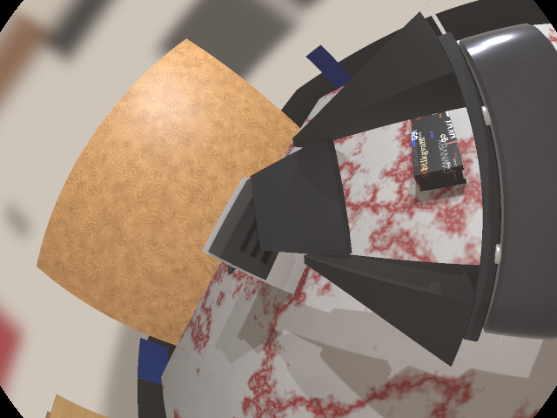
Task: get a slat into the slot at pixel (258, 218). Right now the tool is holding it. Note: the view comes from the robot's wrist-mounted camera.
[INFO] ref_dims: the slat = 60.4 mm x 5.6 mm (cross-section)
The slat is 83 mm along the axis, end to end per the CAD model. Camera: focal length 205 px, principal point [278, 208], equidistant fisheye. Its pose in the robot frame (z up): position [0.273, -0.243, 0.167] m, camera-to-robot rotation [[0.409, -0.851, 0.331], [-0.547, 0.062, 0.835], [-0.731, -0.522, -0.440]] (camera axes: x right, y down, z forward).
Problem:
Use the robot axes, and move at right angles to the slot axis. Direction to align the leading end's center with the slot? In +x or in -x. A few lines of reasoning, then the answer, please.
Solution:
Move down in the image ≈ 4.9 mm, along [-0.83, 0.00, -0.56]
Move away from the camera ≈ 2.1 mm, along [0.56, 0.00, -0.83]
x: 4.9 × -0.83 + 2.1 × 0.56 = -2.9 mm
Answer: -x
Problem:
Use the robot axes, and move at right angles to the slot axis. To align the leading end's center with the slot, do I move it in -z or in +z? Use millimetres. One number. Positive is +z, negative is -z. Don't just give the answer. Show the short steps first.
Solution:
Move down in the image ≈ 4.9 mm, along [-0.83, 0.00, -0.56]
Move away from the camera ≈ 2.1 mm, along [0.56, 0.00, -0.83]
z: 4.9 × -0.56 + 2.1 × -0.83 = -4.5 mm
Answer: -4.5
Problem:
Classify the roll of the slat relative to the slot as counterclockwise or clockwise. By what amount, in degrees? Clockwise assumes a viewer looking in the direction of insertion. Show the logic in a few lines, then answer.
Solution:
Across its leading end, its midline runs from [253, 176] to [263, 249]
Matched to the slot, that would run from [272, 182] to [242, 246]
So it's rolled about 37° counterclockwise
Answer: Counterclockwise, 37 degrees
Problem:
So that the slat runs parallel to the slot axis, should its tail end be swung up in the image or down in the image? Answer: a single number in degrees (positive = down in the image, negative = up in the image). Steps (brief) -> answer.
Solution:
Leading end at [258, 212]
50 mm back along its center line: [298, 203]
If it were straight, that would be at [296, 208]
The difference has a component of 4.9 px up in the image
At about 1.65 px/mm, that's 4.9 / 1.65 = 3.0 mm
Its tail end leans asin(3.0 / 50) = 3° that way, so its leading end points down in the image
Answer: +3
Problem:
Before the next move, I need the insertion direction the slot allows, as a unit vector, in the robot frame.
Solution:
[0.00, 1.00, 0.00]
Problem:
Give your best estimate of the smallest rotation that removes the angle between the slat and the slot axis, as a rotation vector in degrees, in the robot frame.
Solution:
[0, 0, -4]
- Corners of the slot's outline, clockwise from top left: [271, 186], [277, 190], [245, 253], [239, 249]
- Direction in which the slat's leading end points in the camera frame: [-0.57, 0.12, 0.81]
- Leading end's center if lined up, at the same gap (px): [260, 218]
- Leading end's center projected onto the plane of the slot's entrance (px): [256, 212]
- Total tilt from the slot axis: 4 degrees
